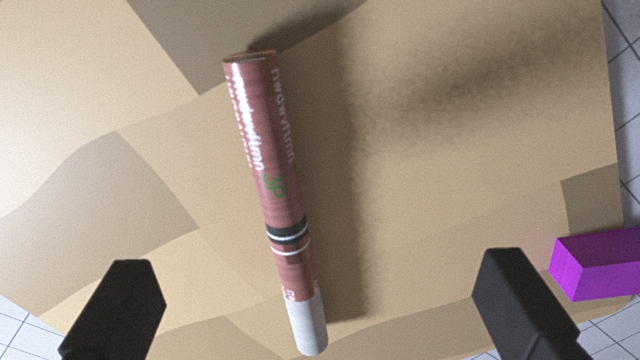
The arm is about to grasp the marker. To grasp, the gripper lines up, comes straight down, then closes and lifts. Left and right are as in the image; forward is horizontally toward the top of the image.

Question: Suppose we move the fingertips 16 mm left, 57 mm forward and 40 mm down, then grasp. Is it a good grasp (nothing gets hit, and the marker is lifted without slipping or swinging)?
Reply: Yes
